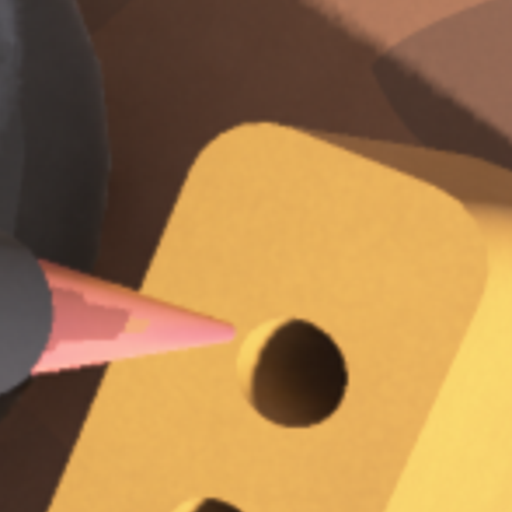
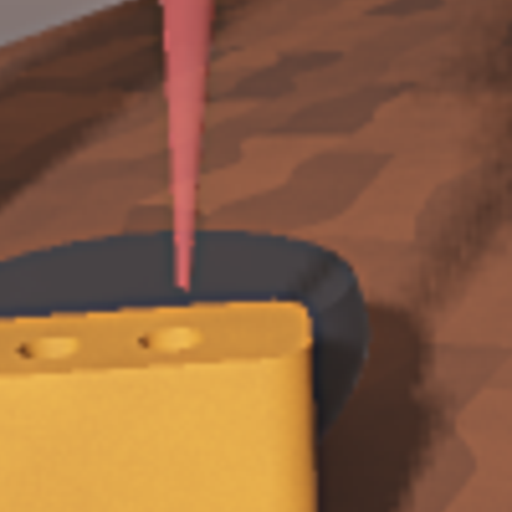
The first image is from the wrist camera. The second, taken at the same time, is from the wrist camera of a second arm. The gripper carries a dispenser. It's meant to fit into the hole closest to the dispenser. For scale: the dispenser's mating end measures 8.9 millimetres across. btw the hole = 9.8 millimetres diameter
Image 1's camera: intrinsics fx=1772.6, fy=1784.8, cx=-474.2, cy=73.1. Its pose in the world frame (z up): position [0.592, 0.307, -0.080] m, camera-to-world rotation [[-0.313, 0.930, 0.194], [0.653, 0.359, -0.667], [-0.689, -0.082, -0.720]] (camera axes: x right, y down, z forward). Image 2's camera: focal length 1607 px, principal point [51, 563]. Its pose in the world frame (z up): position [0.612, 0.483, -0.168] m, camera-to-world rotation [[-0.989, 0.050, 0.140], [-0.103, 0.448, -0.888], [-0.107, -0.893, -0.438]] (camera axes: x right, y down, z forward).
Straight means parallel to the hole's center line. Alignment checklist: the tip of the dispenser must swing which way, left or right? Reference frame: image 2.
right

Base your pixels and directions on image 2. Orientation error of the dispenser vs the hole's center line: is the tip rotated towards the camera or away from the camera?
Away

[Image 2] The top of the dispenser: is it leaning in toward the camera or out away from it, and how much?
In toward the camera, 5 degrees

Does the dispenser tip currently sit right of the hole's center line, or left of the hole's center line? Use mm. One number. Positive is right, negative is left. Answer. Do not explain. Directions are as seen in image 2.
+2

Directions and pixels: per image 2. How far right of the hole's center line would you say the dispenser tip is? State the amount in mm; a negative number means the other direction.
+2

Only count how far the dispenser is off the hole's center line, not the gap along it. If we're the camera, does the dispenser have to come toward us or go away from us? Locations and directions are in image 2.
toward us
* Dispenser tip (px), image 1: [225, 331]
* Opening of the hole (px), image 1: [291, 372]
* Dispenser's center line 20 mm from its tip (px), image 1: [150, 325]
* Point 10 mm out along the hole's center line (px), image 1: [247, 377]
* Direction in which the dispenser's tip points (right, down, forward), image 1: [0.61, 0.14, 0.78]
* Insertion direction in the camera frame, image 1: [0.69, 0.08, 0.72]
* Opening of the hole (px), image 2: [172, 339]
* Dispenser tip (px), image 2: [183, 285]
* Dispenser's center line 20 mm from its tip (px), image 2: [186, 152]
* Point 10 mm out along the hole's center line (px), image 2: [167, 273]
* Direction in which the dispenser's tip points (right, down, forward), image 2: [0.03, 0.86, 0.51]
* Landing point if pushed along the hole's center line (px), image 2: [186, 328]
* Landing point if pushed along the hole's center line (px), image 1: [255, 330]

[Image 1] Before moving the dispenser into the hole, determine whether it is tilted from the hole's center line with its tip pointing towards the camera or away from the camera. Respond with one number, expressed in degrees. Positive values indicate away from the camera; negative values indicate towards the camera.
+6

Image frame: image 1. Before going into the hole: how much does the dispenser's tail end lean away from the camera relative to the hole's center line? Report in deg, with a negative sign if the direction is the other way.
-6

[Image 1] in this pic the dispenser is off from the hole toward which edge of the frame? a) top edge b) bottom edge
a

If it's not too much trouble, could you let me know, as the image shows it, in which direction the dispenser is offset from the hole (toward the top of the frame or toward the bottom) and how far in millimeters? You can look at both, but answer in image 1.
Toward the top of the frame, 4 mm
